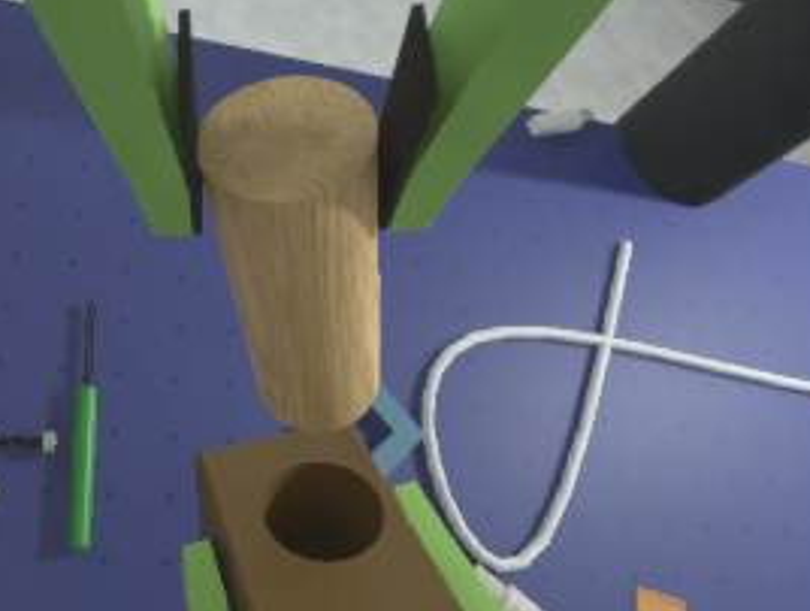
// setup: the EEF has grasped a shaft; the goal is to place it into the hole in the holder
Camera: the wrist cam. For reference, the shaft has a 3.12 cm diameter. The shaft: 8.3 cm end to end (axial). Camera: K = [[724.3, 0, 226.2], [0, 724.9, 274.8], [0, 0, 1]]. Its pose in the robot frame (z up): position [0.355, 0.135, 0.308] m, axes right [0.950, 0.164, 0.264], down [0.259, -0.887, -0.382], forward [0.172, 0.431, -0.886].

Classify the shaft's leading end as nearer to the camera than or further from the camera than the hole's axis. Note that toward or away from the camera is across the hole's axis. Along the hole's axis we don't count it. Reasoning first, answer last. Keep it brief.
Tip at (317, 376), hole at (322, 508)
Gap along the axis ≈ 30.8 mm
Pushed straight in, it lands at (312, 459)
Its miss has a component of 47.5 px further from the camera
Scale that way ≈ 2.86 px/mm
Offset = 47.5 / 2.86 = 16.6 mm
=> Further

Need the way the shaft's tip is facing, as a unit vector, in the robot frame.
[0.45, -0.17, -0.88]

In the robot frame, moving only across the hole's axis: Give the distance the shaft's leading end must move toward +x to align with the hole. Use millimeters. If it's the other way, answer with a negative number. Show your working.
Move to the right ≈ 3.5 mm, along [0.93, 0.04, 0.36]
Move further from the camera ≈ -16.6 mm, along [0.15, 0.86, -0.48]
x: 3.5 × 0.93 + -16.6 × 0.15 = 0.8 mm
=> 0.8

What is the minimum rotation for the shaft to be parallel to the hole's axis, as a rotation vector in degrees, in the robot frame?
[-18, 4, -10]

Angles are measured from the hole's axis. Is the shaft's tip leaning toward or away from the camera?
It's leaning away from the camera.

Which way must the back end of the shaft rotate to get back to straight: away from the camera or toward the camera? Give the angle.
Away from the camera, 20°

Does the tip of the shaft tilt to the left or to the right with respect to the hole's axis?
Right

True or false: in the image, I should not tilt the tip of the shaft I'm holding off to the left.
False

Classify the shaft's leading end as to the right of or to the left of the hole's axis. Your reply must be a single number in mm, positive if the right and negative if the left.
-3.5

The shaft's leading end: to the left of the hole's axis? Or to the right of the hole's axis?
Left

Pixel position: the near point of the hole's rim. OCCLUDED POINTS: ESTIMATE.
(319, 561)

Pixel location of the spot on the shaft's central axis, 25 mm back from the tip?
(310, 323)

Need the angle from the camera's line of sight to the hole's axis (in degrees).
39°

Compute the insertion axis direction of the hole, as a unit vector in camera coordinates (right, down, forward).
[0.02, 0.84, 0.54]

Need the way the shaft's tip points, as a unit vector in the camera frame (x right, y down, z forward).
[0.17, 0.60, 0.78]

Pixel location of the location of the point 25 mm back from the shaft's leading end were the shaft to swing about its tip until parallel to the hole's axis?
(322, 297)
